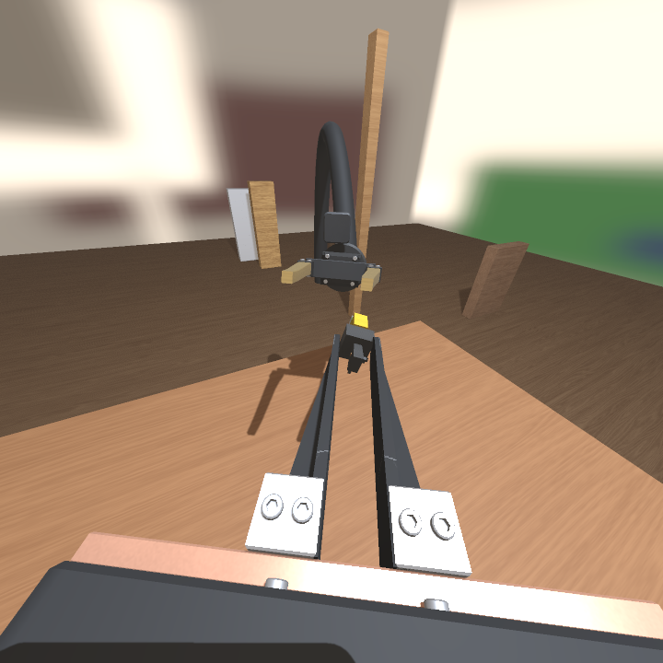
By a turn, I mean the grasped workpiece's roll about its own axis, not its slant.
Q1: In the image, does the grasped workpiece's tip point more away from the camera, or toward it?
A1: away
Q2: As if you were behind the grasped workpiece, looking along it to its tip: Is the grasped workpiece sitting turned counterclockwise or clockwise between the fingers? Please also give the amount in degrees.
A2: 14 deg clockwise
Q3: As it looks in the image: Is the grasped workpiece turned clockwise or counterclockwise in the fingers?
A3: clockwise
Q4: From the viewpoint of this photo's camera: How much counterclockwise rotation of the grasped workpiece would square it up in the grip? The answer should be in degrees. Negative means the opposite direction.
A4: +14
